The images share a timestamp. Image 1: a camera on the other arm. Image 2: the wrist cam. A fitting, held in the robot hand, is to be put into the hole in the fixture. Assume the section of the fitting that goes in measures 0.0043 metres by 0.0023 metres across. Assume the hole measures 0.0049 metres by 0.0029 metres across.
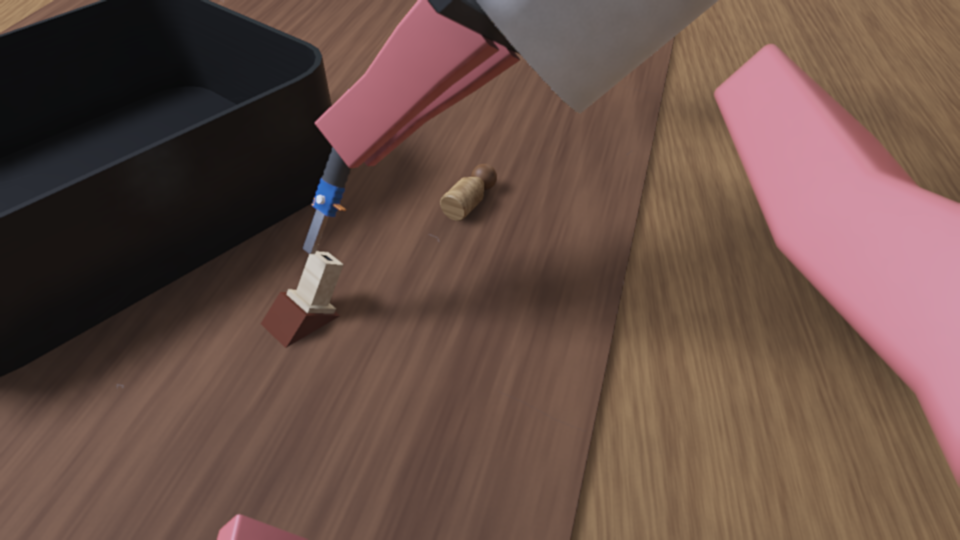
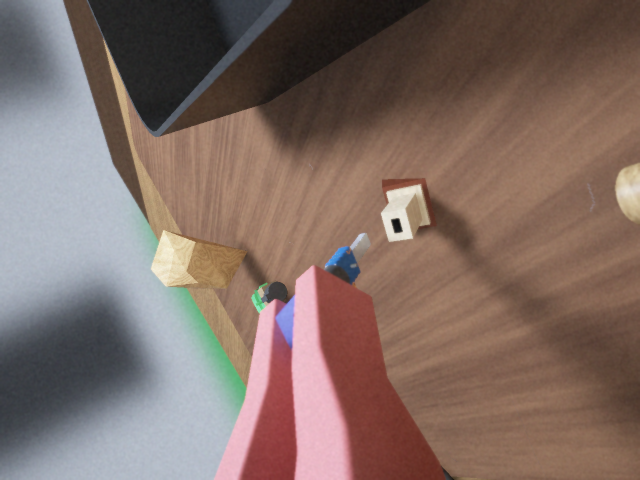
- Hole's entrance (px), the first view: (327, 257)
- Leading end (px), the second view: (365, 239)
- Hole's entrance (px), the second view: (396, 225)

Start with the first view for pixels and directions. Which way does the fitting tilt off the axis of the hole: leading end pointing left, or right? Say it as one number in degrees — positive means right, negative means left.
0
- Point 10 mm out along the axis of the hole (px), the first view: (336, 231)
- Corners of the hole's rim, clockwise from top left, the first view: (320, 254), (326, 255), (334, 261), (327, 260)
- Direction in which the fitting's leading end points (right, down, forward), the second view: [0.39, -0.42, 0.82]
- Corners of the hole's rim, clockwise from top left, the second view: (390, 219), (399, 217), (403, 232), (394, 233)
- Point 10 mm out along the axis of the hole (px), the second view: (388, 238)
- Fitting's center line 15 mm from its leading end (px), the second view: (349, 260)

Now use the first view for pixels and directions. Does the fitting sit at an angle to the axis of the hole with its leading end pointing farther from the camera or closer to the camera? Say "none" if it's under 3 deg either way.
none

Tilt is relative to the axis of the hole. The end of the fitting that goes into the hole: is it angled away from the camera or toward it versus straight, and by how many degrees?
Away from the camera, 2°
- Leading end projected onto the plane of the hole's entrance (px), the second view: (367, 236)

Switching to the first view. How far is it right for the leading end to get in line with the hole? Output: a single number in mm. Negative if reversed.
6

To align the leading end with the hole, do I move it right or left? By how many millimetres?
6 mm right

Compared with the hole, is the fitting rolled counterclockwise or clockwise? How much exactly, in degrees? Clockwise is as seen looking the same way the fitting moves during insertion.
5 deg counterclockwise
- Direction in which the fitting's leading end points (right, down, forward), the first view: [-0.38, 0.88, 0.29]
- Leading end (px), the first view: (309, 251)

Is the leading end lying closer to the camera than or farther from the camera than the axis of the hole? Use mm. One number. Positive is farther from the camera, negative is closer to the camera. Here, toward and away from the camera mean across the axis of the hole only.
-8

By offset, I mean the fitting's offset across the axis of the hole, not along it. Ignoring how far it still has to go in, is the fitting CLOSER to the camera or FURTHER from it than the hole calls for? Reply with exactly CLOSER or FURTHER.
CLOSER

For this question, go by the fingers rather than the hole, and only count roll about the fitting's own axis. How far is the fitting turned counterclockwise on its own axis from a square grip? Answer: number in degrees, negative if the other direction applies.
-24
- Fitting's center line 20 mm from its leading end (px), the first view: (328, 197)
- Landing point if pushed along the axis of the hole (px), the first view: (306, 258)

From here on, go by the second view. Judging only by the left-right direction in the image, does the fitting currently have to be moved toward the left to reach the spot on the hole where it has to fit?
No

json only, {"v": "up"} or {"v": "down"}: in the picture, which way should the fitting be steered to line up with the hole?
{"v": "up"}

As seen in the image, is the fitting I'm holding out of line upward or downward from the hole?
downward
